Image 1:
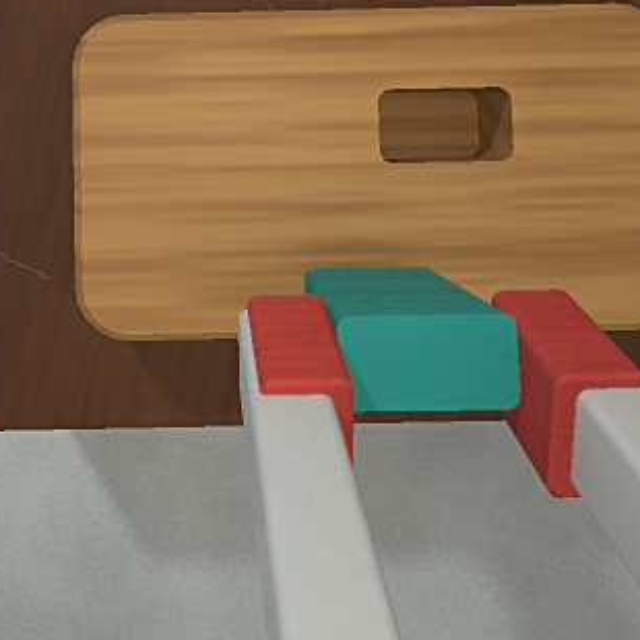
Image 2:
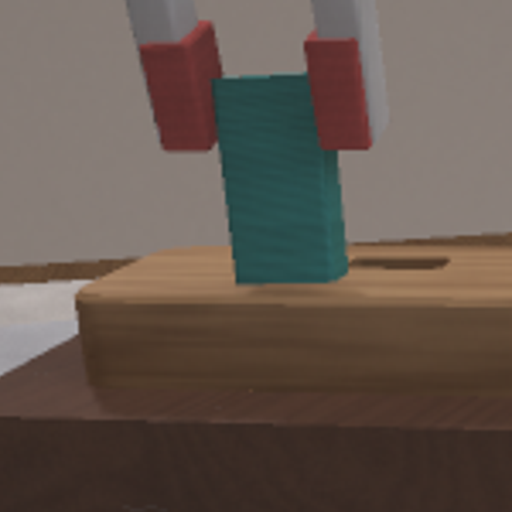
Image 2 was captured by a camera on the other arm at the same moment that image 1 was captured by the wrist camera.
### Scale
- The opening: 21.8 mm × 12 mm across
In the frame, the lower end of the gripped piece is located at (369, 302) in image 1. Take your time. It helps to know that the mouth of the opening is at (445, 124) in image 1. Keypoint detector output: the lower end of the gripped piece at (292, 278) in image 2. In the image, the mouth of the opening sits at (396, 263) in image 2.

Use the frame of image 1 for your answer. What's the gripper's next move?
Shift the gripped piece 13.3 mm to the right and 27.9 mm toward the top of the picture. Then slide it straight in.
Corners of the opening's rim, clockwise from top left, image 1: (377, 89), (510, 86), (514, 160), (380, 163)
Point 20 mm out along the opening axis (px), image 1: (488, 124)
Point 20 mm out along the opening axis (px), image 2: (391, 166)
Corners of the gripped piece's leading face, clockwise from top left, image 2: (233, 284), (252, 274), (350, 272), (335, 282)
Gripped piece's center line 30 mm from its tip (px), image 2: (275, 118)
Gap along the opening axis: 2.4 mm
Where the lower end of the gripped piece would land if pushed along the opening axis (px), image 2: (294, 290)
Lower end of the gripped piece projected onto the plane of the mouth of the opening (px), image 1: (366, 299)

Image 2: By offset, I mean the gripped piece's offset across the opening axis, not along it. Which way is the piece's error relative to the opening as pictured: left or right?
Left
